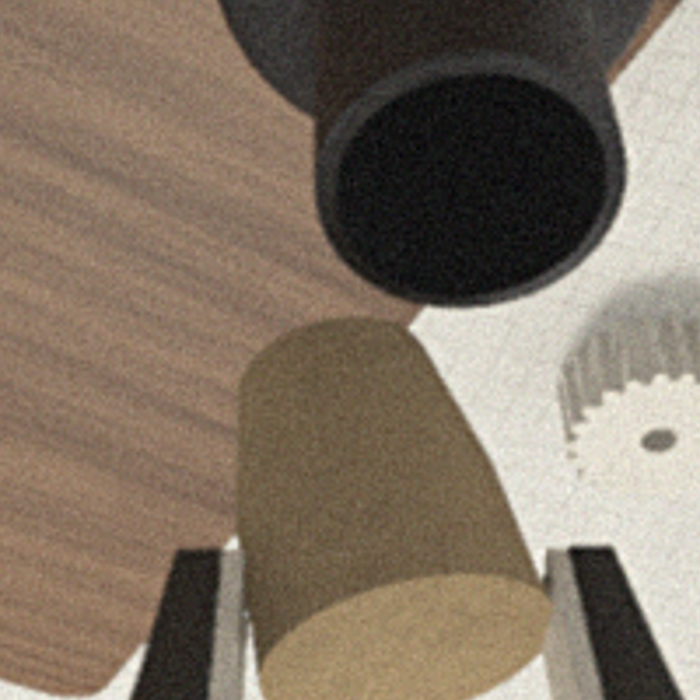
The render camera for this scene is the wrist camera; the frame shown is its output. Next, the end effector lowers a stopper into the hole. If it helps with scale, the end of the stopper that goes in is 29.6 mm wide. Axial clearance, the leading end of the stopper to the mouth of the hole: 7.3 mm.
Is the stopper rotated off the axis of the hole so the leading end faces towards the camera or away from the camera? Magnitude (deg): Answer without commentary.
9° towards
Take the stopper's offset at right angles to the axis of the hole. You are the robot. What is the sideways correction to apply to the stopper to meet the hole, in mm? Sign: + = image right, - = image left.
+17.0 mm
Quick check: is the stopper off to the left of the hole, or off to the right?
It's off to the left.
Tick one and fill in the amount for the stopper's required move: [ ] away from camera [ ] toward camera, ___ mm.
Toward camera, 20.5 mm
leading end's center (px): (333, 382)
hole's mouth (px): (470, 193)
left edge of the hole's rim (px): (334, 203)
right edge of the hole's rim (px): (607, 182)
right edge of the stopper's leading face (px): (428, 361)
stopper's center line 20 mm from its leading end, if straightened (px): (334, 510)
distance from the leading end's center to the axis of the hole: 26.6 mm
